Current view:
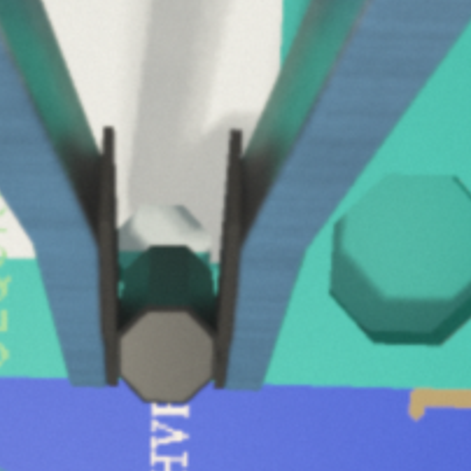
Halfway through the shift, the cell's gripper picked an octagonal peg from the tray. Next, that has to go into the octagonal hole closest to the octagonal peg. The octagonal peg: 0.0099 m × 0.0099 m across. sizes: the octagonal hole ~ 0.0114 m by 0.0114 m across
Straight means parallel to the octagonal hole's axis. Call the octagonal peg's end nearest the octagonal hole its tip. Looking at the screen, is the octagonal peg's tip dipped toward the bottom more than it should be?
No

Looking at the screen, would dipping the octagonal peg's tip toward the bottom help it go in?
Yes

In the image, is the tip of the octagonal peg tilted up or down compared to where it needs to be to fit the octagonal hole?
up

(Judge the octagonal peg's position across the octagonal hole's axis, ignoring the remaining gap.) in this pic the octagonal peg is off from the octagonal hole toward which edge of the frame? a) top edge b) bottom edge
b

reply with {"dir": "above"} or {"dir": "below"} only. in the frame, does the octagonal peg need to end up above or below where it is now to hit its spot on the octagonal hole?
{"dir": "above"}

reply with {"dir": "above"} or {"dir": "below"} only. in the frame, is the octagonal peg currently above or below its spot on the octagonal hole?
{"dir": "below"}

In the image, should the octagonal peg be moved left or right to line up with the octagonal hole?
Left
